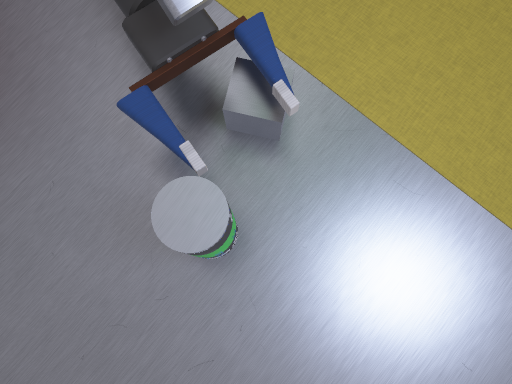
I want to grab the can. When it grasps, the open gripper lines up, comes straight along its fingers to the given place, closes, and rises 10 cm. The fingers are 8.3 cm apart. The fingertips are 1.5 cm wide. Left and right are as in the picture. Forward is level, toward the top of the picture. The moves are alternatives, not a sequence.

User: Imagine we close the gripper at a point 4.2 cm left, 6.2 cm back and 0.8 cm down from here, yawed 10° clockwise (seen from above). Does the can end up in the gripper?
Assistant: Yes

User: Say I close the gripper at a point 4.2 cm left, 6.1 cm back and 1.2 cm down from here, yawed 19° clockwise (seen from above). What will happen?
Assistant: It's held firmly, and lifts cleanly.

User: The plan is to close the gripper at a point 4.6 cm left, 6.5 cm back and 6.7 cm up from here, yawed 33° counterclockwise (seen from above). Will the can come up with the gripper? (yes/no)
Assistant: no
